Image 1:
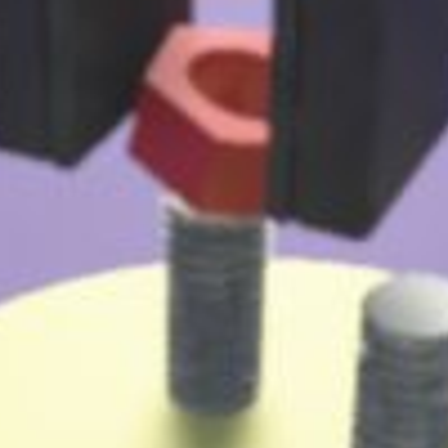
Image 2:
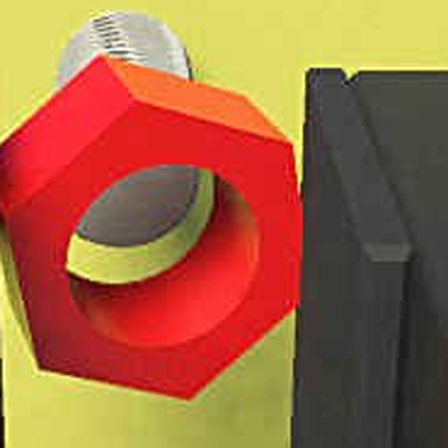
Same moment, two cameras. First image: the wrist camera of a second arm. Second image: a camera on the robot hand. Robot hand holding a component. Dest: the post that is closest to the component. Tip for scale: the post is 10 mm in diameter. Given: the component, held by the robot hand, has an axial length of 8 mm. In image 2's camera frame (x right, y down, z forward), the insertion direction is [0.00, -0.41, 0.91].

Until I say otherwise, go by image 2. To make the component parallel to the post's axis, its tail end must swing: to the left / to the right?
left
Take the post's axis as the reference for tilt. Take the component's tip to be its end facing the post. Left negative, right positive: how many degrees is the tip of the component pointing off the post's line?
-15°
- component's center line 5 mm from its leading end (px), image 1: (237,115)
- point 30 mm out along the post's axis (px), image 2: (110,416)
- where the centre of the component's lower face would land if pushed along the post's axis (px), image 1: (222,196)
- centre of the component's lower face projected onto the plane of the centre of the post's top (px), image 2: (126,177)
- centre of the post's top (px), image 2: (120,177)
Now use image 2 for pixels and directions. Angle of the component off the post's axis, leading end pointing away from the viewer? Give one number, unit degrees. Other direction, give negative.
-1
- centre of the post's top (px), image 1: (218,195)
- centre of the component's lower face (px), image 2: (125,199)
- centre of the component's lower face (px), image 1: (223,159)
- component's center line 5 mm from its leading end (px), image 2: (147,232)
